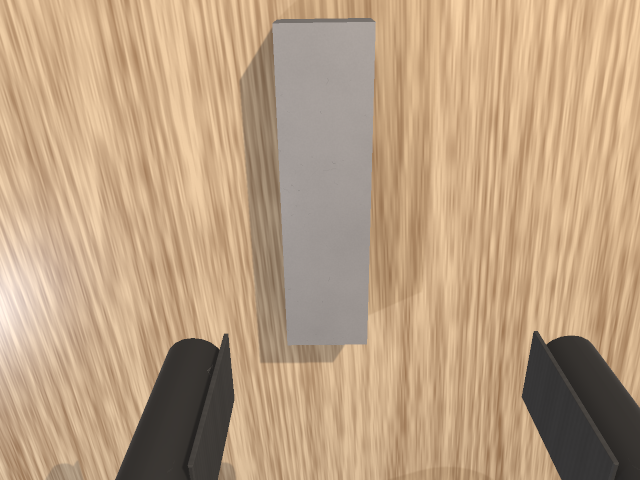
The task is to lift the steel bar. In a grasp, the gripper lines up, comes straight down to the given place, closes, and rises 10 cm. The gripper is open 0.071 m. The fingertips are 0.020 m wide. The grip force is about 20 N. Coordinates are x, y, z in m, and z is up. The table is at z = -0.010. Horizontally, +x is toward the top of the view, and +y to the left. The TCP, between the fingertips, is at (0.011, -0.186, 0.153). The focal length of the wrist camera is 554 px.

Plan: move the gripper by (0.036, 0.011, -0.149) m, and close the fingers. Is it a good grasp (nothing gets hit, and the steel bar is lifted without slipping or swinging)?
No.

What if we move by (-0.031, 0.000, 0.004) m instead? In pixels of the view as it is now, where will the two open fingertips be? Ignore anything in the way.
(237, 475) and (513, 473)

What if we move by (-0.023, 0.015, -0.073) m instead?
(224, 294) and (411, 293)

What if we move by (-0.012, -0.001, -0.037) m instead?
(253, 322) and (482, 320)

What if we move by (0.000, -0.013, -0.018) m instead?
(288, 323) and (550, 321)

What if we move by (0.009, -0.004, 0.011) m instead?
(240, 367) and (570, 364)

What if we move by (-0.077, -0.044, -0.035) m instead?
(384, 479) and (584, 478)

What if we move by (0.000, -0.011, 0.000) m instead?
(279, 367) and (575, 365)

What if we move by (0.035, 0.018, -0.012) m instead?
(154, 213) and (457, 210)
